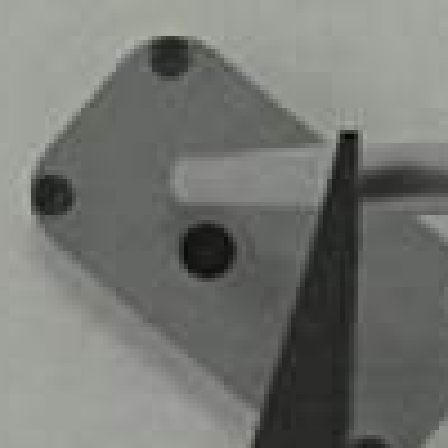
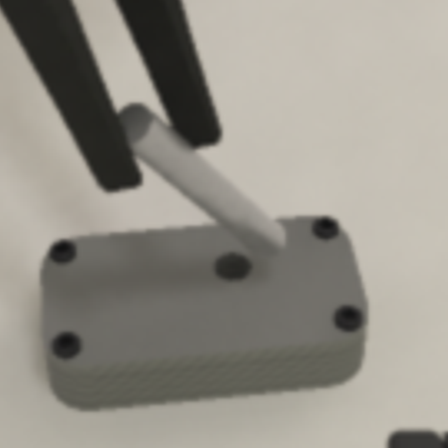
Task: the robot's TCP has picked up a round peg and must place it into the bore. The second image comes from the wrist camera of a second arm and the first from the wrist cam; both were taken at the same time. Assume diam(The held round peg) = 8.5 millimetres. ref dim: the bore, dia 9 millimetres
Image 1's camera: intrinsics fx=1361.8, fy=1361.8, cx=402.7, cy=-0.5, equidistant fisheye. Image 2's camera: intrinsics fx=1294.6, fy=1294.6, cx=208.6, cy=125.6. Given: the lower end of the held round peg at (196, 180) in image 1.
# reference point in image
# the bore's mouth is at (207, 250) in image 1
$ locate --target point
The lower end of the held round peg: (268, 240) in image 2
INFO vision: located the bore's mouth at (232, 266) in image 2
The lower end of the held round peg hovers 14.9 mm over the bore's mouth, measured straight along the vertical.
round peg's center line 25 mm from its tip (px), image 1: (297, 180)
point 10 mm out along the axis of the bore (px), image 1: (207, 248)
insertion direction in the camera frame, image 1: [-0.14, 0.22, 0.97]
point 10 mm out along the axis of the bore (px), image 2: (232, 237)
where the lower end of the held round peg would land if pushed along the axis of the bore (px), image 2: (267, 284)
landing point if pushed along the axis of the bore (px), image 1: (197, 189)

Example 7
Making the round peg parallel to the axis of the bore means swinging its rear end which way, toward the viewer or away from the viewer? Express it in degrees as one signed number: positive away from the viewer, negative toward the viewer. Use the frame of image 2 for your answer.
23

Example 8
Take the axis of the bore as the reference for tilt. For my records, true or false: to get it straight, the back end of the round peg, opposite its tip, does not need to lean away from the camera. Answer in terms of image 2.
False

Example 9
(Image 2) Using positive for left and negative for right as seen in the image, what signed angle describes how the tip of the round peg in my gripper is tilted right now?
-24°

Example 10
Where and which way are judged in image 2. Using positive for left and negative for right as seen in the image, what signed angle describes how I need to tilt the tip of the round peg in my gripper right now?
24°

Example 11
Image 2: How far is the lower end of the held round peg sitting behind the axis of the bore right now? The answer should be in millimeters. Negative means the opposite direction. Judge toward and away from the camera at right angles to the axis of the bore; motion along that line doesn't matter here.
-5.3

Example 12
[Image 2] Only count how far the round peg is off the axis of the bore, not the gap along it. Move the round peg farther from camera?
Yes
